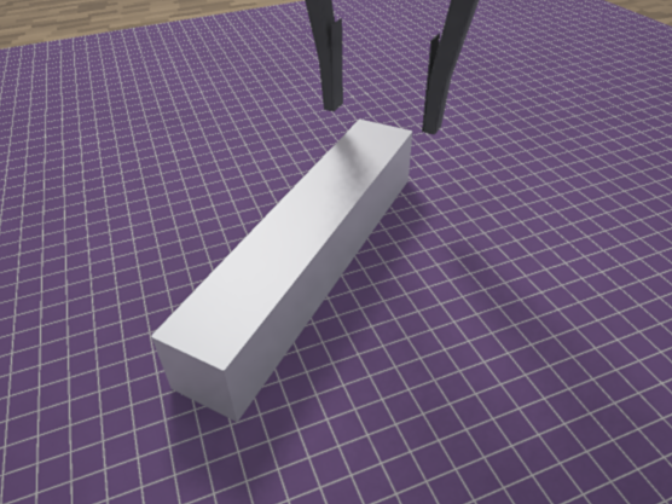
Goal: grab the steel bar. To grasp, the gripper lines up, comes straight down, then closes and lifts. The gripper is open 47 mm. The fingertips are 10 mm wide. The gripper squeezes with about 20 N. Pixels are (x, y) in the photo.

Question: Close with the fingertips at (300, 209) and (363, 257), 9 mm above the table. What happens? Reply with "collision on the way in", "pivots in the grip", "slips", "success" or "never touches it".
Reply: pivots in the grip
